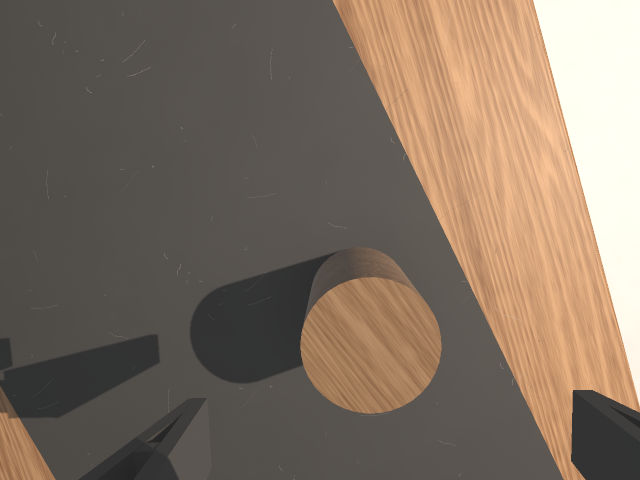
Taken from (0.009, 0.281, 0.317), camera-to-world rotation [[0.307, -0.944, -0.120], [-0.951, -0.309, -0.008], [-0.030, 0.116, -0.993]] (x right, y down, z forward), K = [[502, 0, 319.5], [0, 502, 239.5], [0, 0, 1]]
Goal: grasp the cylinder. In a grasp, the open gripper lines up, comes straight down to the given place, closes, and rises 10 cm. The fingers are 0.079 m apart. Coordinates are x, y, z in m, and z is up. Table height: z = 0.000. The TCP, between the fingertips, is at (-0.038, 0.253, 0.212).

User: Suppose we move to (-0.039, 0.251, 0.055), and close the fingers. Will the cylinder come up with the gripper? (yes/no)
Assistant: yes

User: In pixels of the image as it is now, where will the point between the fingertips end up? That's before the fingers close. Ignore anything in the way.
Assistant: (359, 286)

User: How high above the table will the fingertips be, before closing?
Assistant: 0.055 m

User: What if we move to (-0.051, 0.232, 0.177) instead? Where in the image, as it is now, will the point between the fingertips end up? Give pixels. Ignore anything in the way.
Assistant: (429, 429)

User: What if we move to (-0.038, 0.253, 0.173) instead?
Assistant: (374, 363)

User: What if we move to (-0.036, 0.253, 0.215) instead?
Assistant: (393, 423)

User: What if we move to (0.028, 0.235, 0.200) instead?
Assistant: (551, 165)

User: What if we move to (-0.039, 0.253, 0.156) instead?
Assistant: (369, 347)

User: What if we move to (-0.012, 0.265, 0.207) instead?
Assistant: (372, 294)
